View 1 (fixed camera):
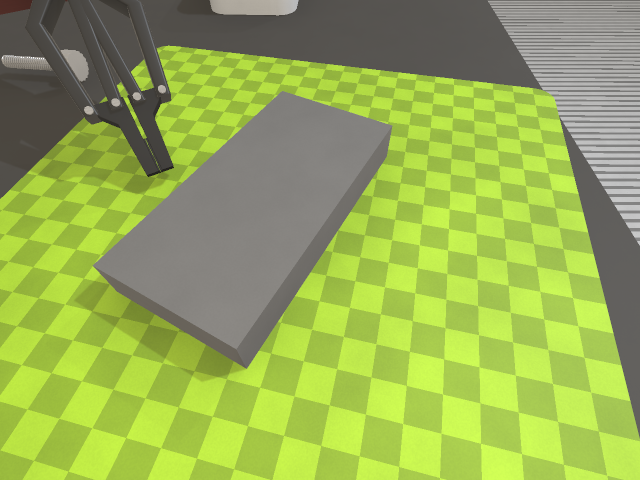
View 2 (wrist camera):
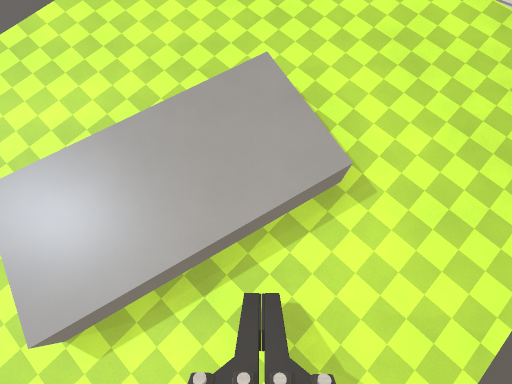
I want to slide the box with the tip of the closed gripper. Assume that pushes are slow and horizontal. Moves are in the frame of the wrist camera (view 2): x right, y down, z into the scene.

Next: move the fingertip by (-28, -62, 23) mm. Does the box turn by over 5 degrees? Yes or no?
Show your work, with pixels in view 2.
The push goes from (261, 303) to (211, 177).
In view 2, it goes mostly up.
The center of mass is at (174, 184).
The push's line passes right of the center of mass.
Pushing up, right of the center of mass, turns it counterclockwise.
Answer: Yes
